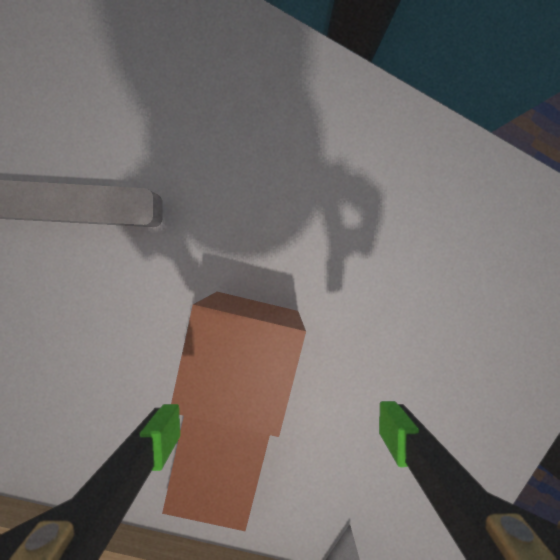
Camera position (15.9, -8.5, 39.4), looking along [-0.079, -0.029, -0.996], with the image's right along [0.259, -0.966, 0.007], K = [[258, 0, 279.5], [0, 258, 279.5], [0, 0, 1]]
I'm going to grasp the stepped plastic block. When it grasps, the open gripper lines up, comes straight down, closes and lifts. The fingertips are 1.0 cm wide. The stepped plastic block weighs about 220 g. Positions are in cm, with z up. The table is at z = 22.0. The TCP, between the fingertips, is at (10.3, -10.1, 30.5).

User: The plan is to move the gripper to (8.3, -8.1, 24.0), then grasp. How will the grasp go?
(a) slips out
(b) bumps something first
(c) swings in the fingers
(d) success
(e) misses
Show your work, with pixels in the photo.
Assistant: Open fingertips: (181, 377) and (298, 375)
Their height above the table: 2.0 cm
Way in: clear.
The fingers overlap it by 2.9 cm from their tips.
Width at the pads: 6.0 cm
Once gripped, the pads press on it about 5° from head-on.
Weight: about 220 g
Center of mass: (235, 389), 0.9 cm horizontally from the middle of where it's gripped
The pads can hold that.
Answer: d

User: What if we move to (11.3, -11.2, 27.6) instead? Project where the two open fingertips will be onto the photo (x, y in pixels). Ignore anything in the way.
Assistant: (232, 367) and (384, 365)

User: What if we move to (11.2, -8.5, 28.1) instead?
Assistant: (171, 361) and (331, 359)
